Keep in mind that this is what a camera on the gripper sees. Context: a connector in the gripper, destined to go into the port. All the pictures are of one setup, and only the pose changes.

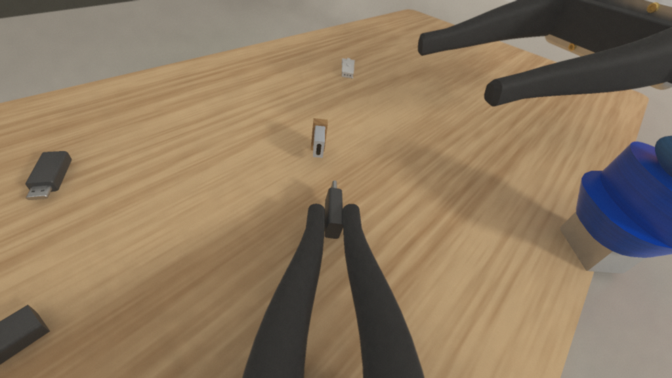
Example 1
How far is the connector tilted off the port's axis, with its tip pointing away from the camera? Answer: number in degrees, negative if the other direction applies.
0
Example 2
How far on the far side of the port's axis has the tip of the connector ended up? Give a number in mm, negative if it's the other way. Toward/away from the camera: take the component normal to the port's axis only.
4
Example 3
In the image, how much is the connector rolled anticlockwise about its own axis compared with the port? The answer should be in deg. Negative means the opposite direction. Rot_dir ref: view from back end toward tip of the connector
-6
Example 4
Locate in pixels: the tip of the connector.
(333, 185)
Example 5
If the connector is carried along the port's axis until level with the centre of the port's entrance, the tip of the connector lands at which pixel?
(333, 154)

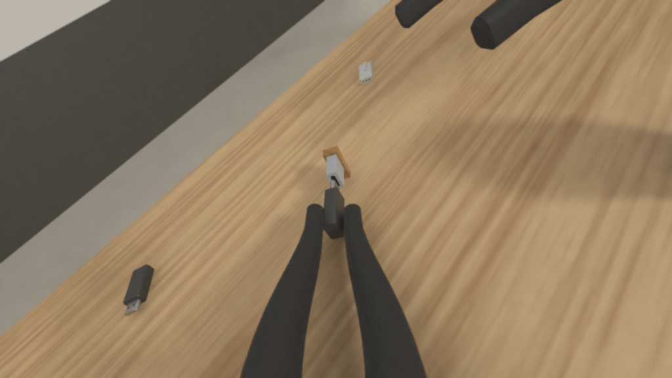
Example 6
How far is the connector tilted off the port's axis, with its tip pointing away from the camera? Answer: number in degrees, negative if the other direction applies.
-3
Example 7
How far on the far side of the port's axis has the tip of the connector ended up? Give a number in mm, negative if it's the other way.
0
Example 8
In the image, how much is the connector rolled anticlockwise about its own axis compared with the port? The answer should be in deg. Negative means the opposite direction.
1
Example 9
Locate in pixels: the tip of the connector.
(335, 185)
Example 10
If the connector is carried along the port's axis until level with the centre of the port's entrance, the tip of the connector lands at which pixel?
(335, 181)

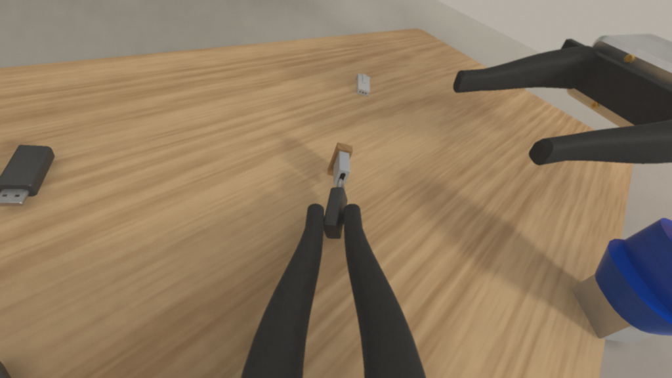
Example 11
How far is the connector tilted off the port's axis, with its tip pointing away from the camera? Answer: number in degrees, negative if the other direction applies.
-5
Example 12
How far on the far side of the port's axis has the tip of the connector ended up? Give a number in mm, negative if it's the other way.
0
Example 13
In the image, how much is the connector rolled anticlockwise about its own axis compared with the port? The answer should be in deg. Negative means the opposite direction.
29
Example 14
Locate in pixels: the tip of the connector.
(341, 183)
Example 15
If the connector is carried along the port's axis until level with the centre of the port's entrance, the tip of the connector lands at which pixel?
(341, 178)

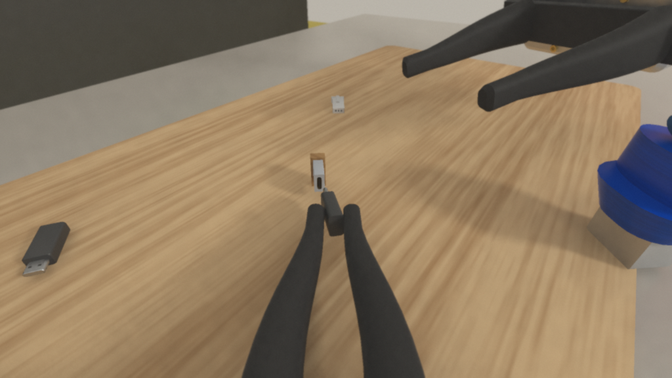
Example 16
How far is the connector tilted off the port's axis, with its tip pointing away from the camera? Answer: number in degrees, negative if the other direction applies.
8
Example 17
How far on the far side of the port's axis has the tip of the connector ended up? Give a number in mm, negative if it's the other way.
0
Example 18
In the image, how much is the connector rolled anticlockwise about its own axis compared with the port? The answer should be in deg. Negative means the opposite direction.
0
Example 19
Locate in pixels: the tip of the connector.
(325, 194)
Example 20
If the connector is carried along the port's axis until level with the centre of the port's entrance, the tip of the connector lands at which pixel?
(324, 182)

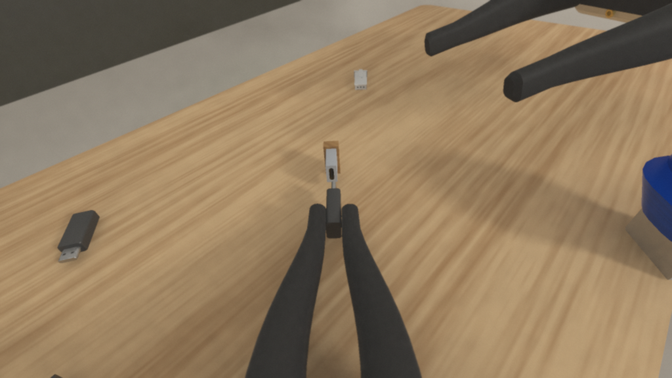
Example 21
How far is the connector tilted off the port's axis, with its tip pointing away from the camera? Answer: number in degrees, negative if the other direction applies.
1
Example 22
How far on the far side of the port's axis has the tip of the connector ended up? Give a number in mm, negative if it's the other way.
1
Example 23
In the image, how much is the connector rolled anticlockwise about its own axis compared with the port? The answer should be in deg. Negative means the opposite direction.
-1
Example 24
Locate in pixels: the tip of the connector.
(333, 186)
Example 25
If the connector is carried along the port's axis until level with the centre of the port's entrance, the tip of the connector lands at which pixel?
(333, 175)
